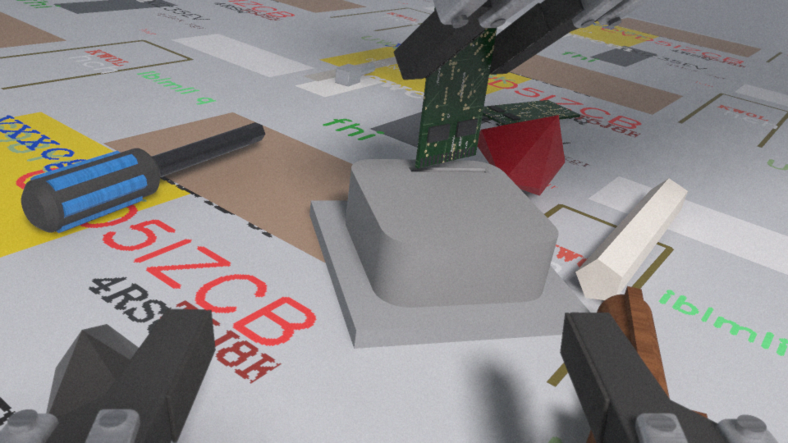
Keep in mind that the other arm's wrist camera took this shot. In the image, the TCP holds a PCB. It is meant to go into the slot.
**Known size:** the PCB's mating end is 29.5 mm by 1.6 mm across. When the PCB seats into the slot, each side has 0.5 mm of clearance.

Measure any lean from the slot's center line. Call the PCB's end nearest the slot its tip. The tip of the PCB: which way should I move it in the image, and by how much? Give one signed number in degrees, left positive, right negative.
2°

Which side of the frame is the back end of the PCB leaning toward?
Left

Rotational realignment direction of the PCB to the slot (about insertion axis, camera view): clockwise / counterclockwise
clockwise

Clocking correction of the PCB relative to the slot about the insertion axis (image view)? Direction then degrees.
CW 22 deg

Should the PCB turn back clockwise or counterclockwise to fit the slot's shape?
clockwise

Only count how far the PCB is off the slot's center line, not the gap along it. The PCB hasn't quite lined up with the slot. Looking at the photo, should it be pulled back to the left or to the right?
It should be pulled back to the right.

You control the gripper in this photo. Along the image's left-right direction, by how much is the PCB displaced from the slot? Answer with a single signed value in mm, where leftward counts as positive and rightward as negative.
+1.8 mm
